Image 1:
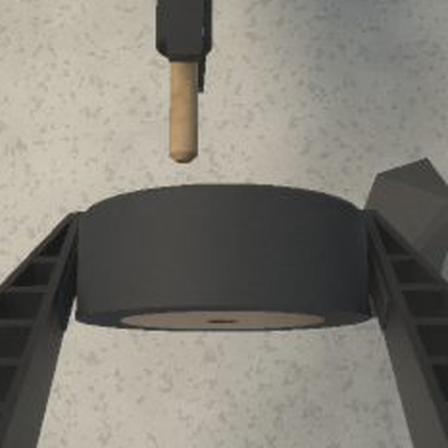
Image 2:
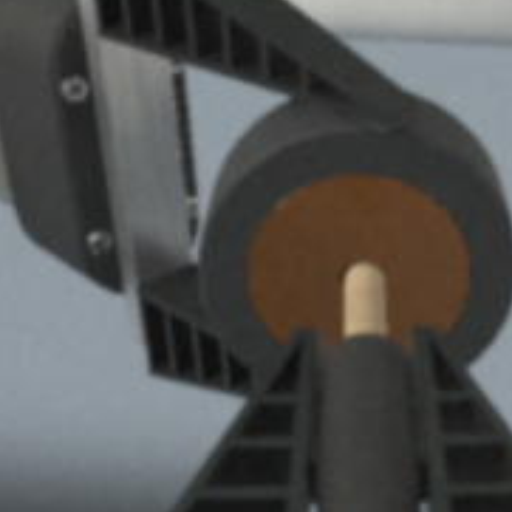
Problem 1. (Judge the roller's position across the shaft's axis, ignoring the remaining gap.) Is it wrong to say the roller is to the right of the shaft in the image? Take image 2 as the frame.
Yes
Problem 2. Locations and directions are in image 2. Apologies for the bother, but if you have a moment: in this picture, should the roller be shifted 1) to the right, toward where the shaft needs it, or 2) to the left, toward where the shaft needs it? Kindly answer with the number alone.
1
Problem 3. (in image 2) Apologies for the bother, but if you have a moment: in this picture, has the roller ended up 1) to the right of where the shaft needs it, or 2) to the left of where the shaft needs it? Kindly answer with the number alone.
2
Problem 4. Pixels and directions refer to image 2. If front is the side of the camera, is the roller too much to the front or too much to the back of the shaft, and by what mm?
Too much to the back, 7 mm.
